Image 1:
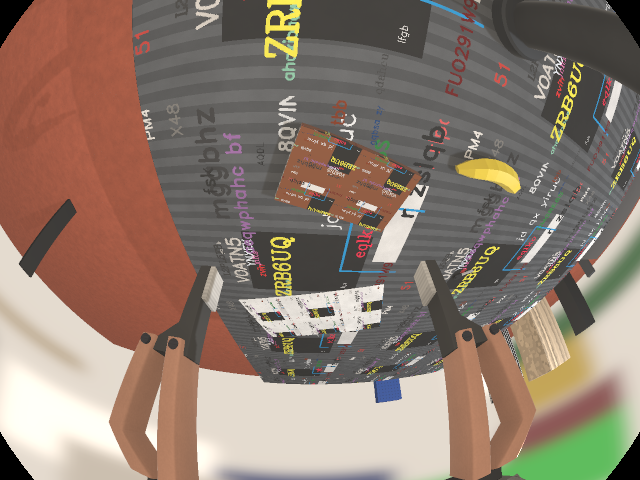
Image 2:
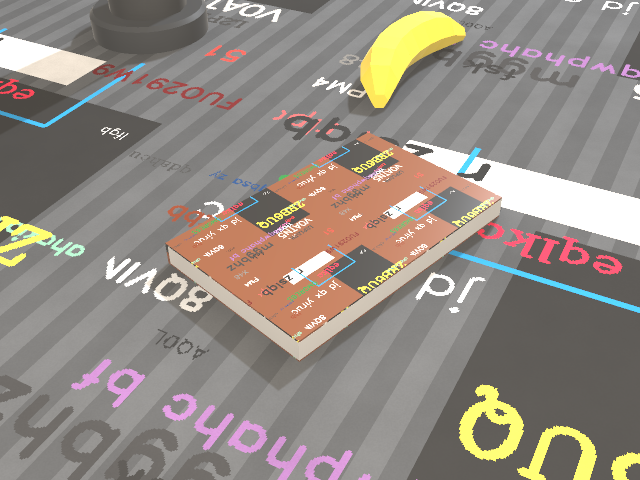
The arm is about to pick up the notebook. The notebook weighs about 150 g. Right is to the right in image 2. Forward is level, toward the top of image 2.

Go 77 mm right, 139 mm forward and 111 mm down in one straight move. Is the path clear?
Yes
